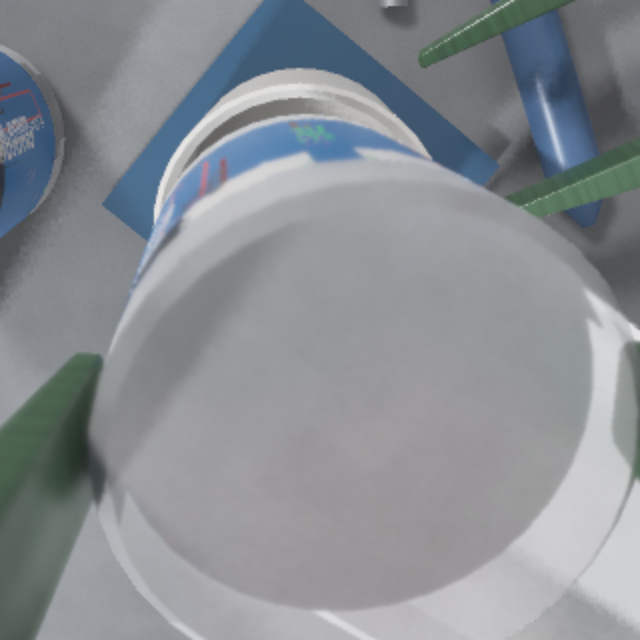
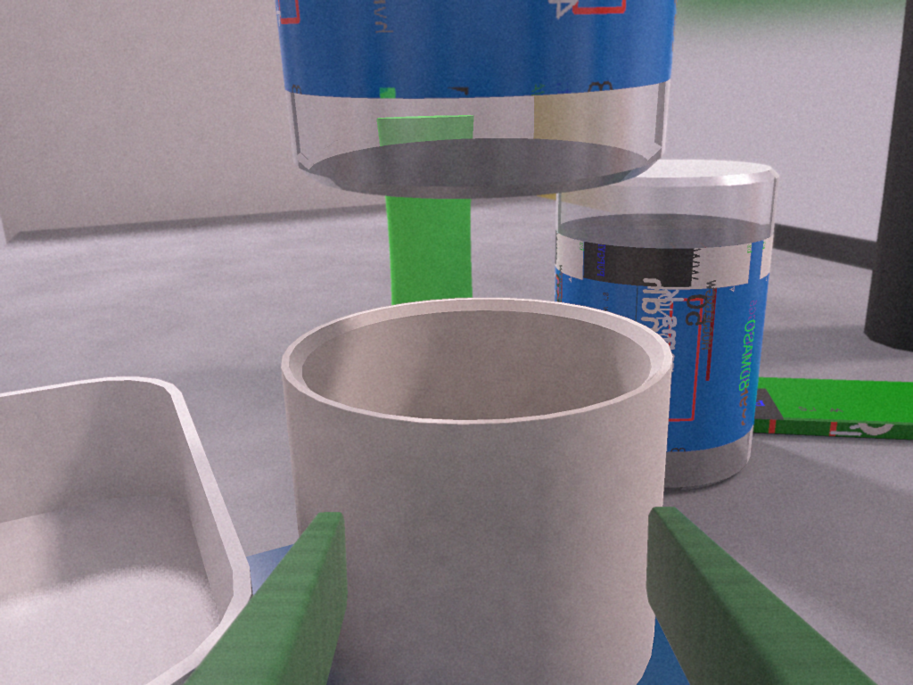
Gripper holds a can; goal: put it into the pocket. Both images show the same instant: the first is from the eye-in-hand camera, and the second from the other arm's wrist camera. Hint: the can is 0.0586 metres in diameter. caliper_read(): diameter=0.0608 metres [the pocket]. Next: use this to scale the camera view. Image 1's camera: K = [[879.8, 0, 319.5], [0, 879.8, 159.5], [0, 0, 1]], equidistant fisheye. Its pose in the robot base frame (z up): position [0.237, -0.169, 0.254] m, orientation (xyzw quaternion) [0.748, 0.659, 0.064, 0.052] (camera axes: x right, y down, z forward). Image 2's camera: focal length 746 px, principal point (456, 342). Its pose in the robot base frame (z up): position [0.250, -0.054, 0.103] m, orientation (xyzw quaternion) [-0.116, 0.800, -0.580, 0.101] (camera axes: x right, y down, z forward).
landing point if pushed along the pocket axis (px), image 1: (303, 227)
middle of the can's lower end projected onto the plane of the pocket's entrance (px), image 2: (480, 346)
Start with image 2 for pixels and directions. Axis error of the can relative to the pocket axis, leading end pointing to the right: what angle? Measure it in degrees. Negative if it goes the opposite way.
0.0
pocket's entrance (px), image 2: (475, 345)
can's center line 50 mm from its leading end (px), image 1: (339, 358)
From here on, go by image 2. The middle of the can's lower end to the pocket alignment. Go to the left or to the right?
left
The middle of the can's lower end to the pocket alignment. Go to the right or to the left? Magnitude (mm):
left, 1.0 mm
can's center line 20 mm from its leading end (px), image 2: (475, 29)
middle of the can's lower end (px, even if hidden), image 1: (304, 267)
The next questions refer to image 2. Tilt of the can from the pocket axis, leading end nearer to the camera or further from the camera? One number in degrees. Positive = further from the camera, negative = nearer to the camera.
5.3
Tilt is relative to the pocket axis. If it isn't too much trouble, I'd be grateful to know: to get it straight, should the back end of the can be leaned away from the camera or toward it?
Away
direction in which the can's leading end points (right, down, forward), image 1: [-0.11, -0.13, 0.99]
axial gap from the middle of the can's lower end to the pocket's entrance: 31.7 mm
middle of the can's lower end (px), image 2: (477, 162)
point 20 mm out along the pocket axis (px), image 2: (472, 233)
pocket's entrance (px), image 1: (301, 233)
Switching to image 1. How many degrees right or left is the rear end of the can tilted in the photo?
4.8° right.
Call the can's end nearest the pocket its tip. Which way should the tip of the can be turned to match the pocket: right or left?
Right
